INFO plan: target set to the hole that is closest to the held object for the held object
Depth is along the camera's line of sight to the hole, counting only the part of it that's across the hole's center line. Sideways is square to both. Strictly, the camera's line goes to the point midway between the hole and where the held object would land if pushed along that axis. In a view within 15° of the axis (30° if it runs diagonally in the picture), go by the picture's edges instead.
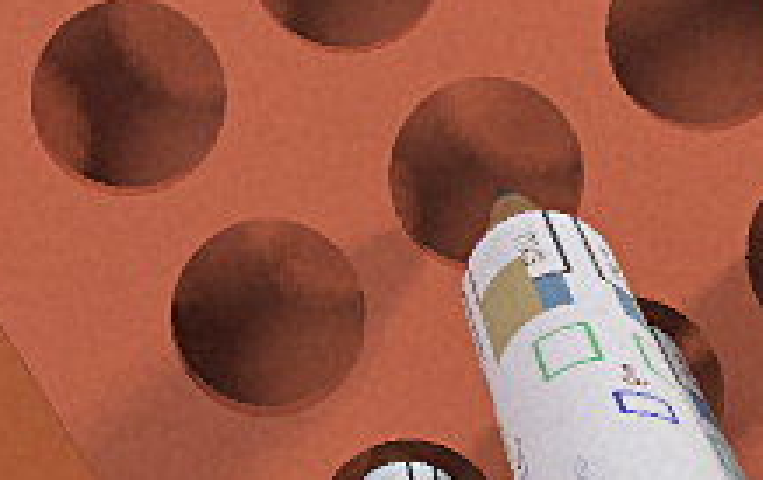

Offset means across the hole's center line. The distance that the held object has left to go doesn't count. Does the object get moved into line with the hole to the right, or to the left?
left
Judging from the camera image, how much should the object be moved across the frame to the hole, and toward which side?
1 mm toward the left
